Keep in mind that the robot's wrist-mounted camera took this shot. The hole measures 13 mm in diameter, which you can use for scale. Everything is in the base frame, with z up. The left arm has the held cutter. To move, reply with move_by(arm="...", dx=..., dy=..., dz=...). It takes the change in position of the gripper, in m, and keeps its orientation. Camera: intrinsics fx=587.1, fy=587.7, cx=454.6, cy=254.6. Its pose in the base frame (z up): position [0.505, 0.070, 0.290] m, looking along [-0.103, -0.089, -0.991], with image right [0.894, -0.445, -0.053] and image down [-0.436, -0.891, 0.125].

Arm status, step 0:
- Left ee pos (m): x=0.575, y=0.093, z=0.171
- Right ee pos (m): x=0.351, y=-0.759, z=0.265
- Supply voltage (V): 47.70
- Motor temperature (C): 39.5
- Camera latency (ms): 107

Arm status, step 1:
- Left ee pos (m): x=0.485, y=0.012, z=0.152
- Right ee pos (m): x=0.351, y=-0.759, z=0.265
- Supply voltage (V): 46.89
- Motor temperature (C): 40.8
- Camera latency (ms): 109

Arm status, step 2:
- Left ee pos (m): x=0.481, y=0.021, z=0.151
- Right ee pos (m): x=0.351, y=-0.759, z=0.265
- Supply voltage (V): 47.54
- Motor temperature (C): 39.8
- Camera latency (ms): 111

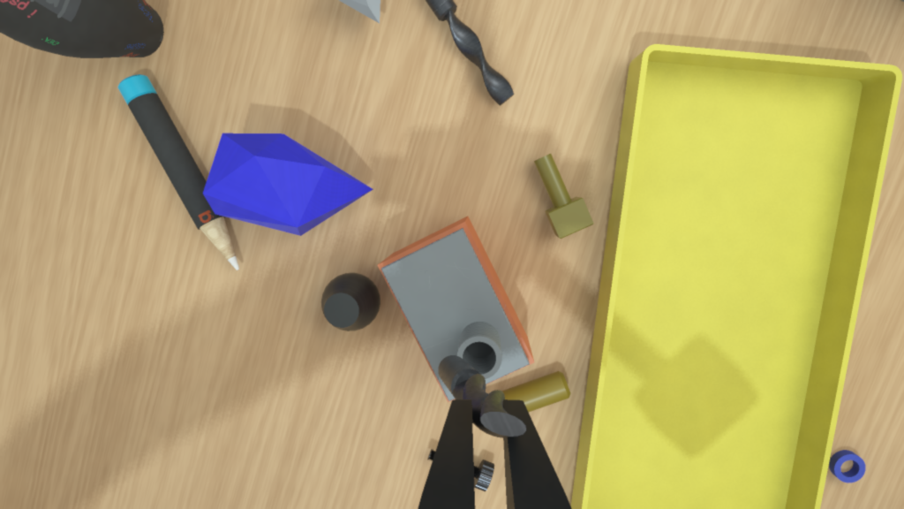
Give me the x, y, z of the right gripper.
x=0.351, y=-0.759, z=0.265
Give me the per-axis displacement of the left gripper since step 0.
x=-0.094, y=-0.072, z=-0.020
